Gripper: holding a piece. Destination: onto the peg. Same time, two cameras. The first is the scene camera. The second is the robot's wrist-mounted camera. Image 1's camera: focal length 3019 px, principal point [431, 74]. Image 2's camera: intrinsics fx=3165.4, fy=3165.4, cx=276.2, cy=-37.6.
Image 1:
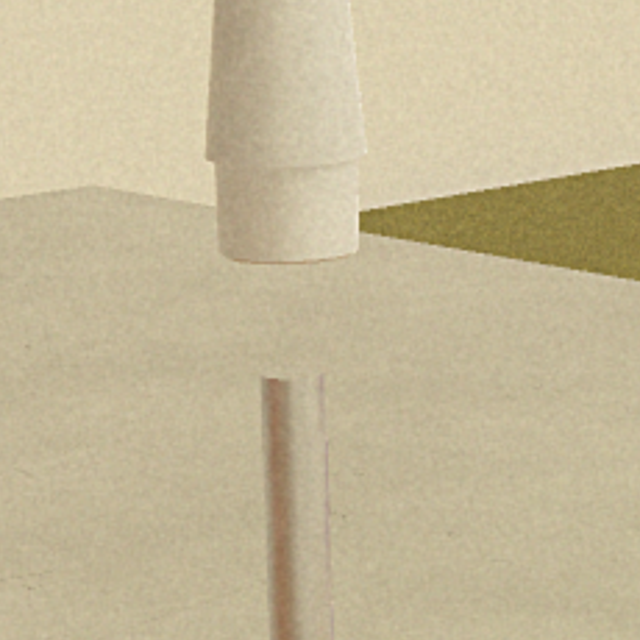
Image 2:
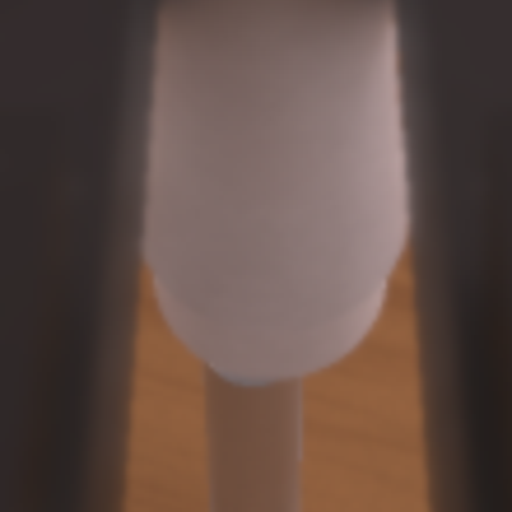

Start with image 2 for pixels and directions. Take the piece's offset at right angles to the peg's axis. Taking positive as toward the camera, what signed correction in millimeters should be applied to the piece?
-0.7 mm
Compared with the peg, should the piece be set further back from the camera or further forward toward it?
Further back
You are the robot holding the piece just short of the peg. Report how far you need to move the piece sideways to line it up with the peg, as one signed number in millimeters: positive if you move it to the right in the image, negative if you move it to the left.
-0.9 mm
